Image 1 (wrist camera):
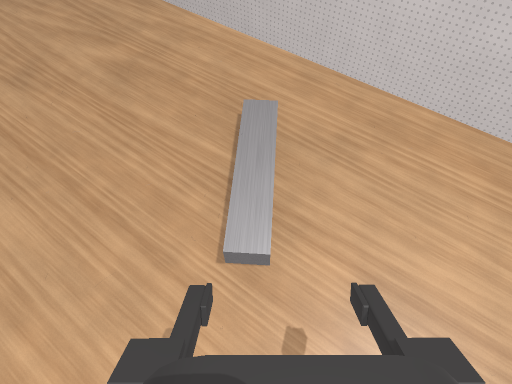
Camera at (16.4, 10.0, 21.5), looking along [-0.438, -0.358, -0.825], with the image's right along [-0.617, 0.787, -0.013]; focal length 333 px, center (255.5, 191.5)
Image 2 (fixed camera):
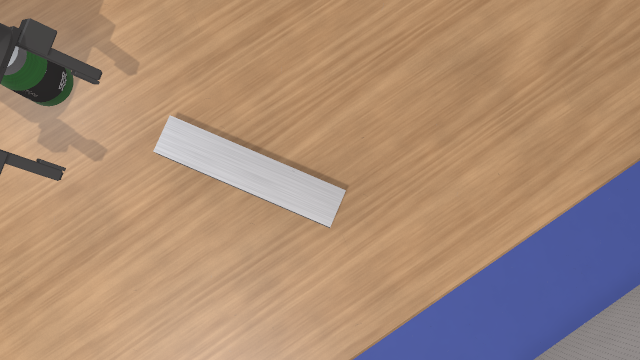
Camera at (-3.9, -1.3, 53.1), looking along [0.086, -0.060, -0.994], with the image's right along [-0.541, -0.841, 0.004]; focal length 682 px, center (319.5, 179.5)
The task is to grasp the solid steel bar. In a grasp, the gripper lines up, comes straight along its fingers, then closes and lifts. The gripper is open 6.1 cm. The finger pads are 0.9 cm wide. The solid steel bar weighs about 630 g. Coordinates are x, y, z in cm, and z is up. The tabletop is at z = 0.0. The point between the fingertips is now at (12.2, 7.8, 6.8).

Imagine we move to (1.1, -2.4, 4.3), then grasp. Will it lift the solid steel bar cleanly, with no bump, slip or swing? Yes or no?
No
